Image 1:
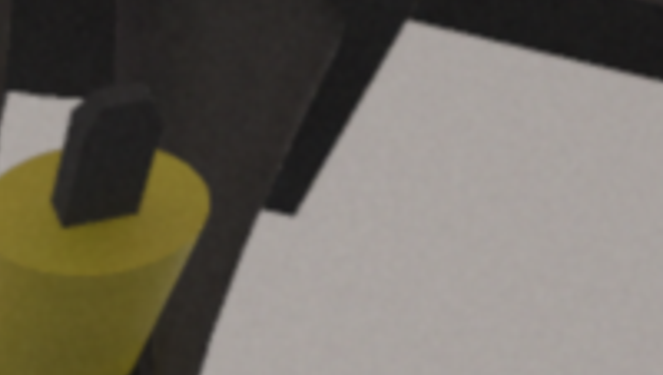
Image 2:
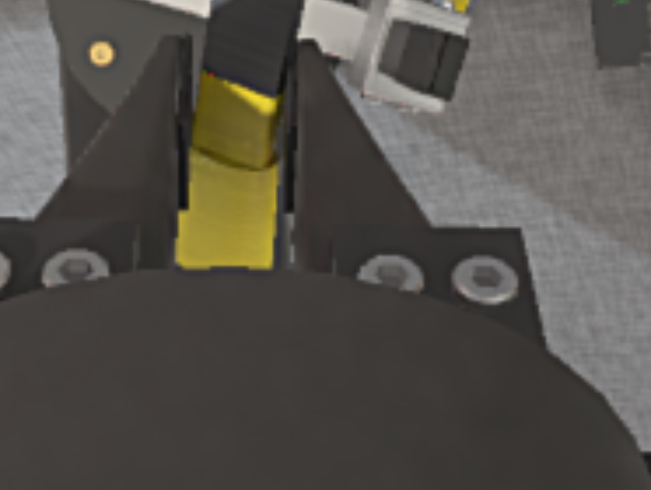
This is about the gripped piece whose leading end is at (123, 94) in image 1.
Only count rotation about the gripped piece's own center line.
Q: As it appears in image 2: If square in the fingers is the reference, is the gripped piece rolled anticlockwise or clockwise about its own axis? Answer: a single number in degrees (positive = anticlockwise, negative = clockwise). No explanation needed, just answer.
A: -23

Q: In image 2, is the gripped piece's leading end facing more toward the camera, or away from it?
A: Away
